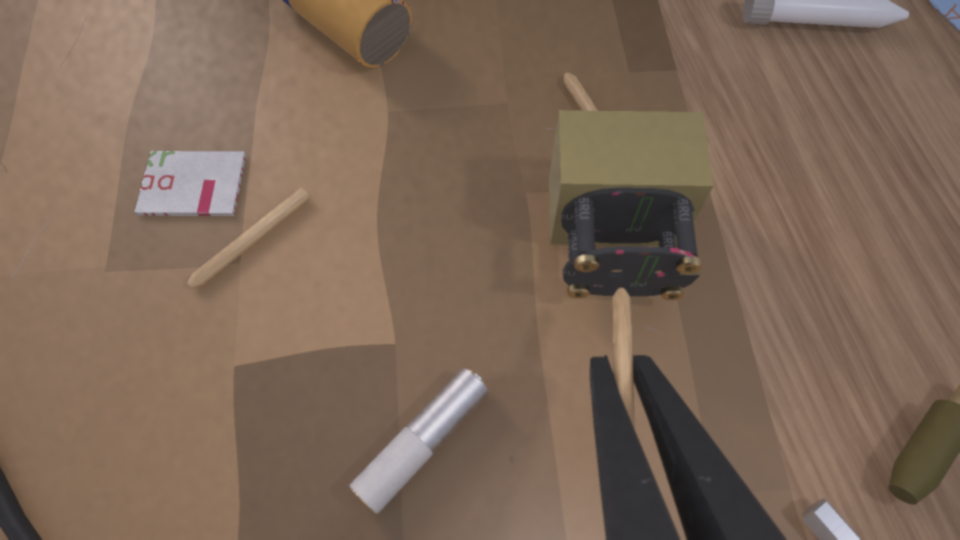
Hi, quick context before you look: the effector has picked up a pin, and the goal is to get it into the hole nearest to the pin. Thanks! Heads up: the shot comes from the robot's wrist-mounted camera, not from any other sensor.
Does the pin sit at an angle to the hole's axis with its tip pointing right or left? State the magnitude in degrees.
1.9° right

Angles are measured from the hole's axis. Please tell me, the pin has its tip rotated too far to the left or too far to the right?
Too far to the right.

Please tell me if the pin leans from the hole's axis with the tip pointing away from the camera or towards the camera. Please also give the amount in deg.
17.1° away

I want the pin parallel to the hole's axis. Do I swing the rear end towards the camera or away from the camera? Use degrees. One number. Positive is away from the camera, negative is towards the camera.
17.1

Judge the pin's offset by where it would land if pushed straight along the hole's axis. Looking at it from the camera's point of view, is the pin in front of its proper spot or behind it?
front

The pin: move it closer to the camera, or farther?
Farther
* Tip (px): (621, 290)
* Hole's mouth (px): (617, 273)
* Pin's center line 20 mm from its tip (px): (622, 351)
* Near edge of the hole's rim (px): (616, 269)
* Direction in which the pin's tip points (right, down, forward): [0.12, -0.74, 0.67]
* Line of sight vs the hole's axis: 64.9°
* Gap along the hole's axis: 6.7 mm
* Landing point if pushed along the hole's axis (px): (619, 268)
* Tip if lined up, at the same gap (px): (618, 295)
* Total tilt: 17.2°
